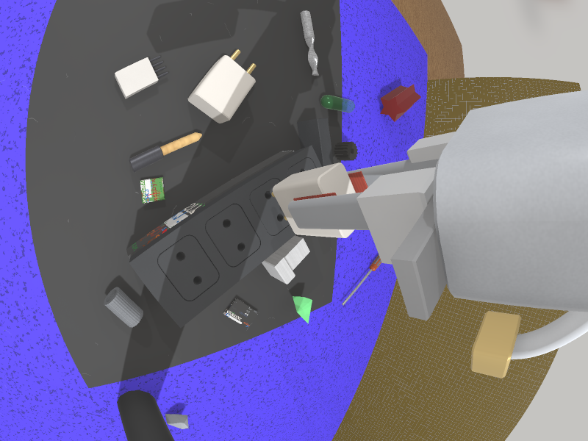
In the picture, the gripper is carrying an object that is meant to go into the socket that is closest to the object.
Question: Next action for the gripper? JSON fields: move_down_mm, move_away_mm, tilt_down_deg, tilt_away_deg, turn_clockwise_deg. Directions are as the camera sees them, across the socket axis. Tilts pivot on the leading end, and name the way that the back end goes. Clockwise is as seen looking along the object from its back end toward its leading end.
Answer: {"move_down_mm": 0.1, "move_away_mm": 0.1, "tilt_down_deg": 0, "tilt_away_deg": 0, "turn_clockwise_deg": 0}
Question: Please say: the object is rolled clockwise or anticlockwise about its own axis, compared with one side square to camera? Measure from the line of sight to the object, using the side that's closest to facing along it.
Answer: Anticlockwise
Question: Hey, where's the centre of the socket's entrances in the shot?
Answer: (274, 206)
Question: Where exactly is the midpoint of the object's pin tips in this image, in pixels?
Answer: (280, 205)
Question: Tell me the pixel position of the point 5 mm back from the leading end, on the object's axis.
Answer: (284, 205)
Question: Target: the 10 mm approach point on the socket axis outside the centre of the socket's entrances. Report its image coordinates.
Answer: (281, 205)
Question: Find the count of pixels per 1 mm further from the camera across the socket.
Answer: 1.2
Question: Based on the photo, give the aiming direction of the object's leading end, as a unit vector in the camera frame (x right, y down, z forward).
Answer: [-0.58, 0.00, 0.82]
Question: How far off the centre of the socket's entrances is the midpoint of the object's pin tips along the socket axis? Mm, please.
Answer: 8.0 mm
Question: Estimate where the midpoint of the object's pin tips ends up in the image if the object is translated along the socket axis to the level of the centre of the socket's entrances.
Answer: (274, 206)
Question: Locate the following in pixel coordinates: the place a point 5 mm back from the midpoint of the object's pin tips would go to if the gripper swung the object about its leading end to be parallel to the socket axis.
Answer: (284, 205)
